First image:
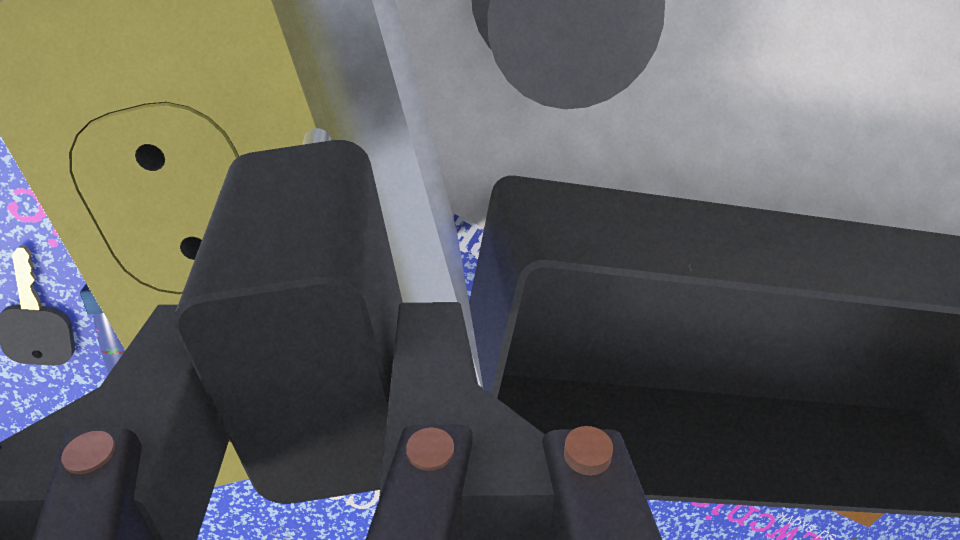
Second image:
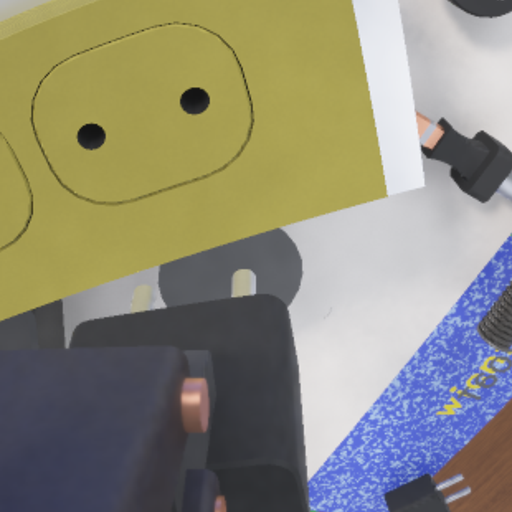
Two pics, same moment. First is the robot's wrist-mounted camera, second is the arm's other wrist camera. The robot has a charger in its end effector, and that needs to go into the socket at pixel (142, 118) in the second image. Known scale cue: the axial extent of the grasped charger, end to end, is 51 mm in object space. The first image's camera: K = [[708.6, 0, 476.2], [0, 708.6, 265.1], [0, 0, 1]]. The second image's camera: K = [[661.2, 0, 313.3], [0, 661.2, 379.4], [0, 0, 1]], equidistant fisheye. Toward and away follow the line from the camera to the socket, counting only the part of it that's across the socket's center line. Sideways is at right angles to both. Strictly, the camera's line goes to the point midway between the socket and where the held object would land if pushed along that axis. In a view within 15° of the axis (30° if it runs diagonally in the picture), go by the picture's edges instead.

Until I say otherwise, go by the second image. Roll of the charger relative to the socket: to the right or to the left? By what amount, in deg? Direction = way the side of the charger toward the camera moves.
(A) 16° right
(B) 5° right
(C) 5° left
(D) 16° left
B
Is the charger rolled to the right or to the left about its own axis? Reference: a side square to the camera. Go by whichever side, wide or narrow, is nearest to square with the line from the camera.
left
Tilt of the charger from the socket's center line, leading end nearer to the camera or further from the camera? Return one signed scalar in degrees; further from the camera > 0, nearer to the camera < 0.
-1
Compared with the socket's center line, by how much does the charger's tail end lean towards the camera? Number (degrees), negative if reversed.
-1
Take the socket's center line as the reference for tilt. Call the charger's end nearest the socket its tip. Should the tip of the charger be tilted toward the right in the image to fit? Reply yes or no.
no
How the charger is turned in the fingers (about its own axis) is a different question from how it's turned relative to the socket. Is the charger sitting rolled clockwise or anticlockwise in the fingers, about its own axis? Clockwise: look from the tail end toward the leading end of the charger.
anticlockwise
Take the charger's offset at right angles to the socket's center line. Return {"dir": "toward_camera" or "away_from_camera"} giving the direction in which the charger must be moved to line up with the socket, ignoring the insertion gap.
{"dir": "toward_camera"}
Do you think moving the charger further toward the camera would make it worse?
No
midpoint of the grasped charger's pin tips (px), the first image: (331, 188)
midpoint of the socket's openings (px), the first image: (172, 204)
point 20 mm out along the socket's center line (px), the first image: (138, 254)
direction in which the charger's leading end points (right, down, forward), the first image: [-0.10, -0.59, 0.80]
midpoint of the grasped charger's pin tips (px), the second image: (194, 284)
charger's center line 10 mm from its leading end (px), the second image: (190, 318)
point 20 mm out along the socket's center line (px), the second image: (139, 167)
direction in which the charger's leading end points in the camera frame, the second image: [-0.07, -0.70, 0.71]
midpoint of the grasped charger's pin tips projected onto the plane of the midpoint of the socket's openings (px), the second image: (191, 258)
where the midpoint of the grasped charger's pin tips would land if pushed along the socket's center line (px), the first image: (335, 169)
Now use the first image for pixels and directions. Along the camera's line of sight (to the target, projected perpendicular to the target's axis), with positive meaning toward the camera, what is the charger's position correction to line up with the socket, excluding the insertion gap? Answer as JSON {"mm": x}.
{"mm": -20.2}
